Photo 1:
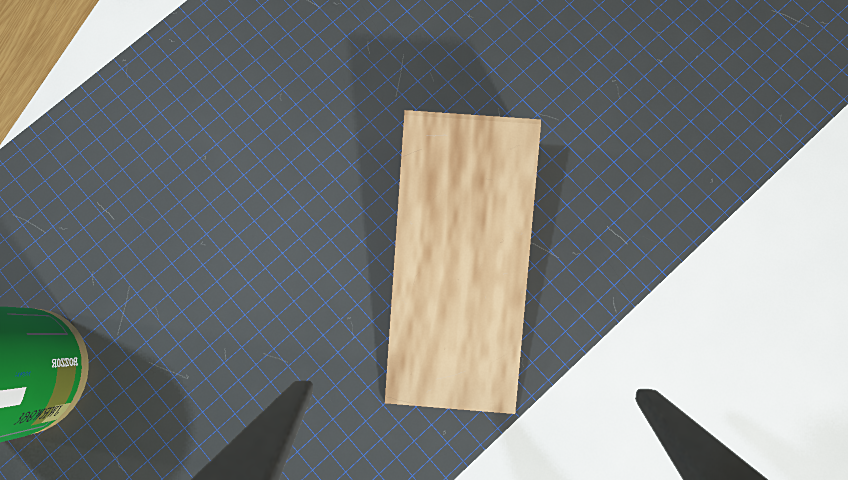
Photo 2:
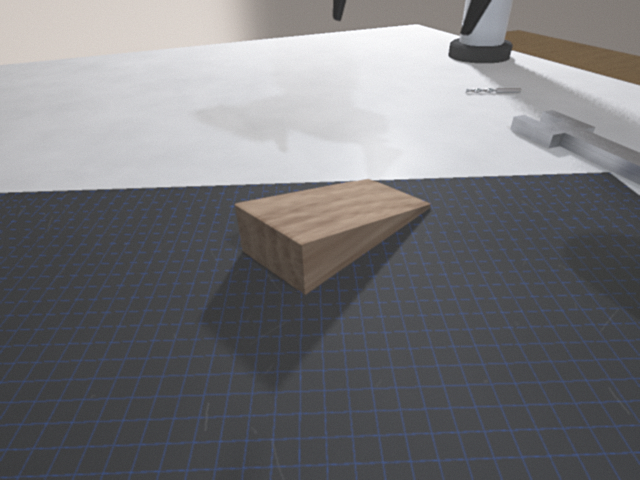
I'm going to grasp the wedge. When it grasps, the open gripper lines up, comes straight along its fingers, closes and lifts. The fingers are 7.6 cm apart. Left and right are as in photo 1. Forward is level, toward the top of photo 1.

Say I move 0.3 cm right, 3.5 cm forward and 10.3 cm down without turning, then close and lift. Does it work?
Yes.

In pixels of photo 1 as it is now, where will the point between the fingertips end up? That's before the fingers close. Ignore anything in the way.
(461, 281)

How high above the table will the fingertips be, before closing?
0.7 cm
